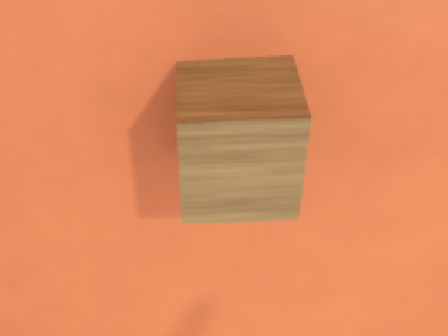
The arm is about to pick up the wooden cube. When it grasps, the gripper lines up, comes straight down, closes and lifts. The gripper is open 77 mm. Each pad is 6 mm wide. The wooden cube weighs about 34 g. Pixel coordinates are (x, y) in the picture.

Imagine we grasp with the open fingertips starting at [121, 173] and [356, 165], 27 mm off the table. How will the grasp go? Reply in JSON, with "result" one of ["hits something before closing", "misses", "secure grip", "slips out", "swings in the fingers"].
{"result": "secure grip"}
